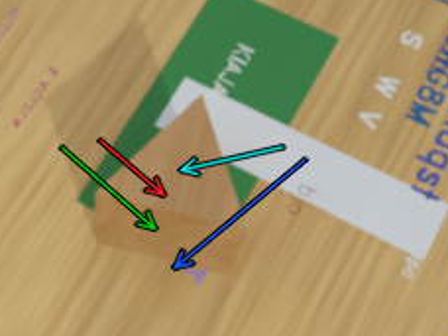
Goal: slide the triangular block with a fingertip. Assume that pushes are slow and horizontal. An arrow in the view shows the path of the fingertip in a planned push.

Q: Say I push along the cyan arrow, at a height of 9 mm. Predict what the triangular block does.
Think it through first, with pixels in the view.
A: The push goes from (282, 147) to (181, 170).
In the view, it goes mostly left.
The center of mass is at (176, 198). Projected to the push's height, it's at (174, 212).
The push's line passes above the center of mass.
Pushing left, above the center of mass, turns it counterclockwise.
Answer: It slides, and turns counterclockwise by about 35° (seen from above).
